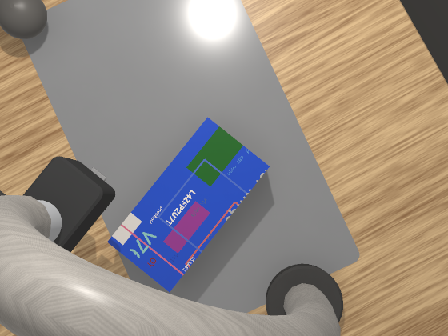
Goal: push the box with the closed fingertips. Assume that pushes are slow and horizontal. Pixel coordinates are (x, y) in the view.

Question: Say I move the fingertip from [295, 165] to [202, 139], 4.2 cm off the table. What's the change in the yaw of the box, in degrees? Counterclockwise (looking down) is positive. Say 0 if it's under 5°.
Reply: 27
